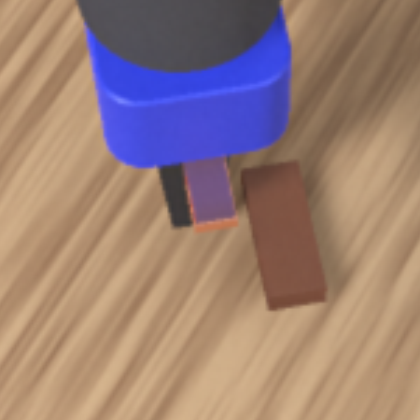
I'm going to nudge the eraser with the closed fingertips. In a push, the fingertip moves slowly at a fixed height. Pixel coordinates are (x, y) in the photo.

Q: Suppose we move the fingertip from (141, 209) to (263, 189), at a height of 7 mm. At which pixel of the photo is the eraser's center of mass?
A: (283, 234)

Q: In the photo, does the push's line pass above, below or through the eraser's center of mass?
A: Above it

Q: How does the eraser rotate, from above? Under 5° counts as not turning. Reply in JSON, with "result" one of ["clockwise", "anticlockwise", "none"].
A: {"result": "clockwise"}
